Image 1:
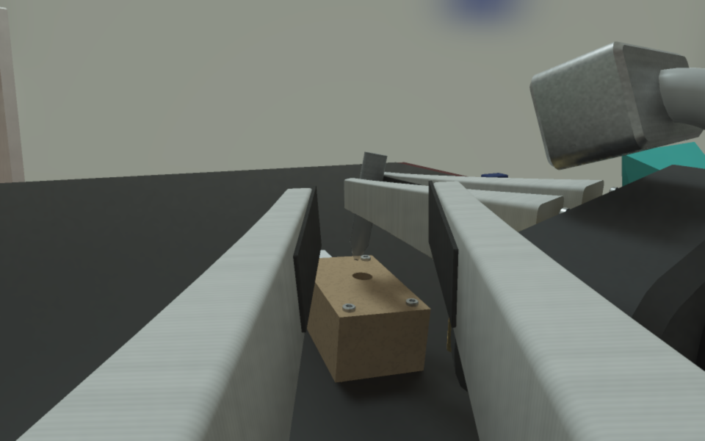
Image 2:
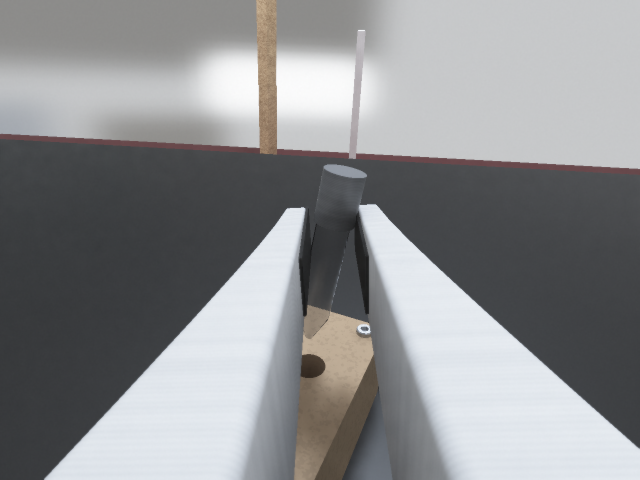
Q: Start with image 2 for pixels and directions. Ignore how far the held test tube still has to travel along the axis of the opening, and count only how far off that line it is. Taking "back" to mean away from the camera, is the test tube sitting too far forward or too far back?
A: too far back
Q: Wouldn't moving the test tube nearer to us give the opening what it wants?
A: Yes
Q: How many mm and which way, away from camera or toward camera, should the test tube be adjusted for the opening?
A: 4 mm toward the camera.
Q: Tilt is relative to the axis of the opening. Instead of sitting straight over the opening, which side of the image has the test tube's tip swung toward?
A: Left
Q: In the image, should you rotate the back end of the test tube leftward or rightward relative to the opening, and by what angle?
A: Leftward, 8°
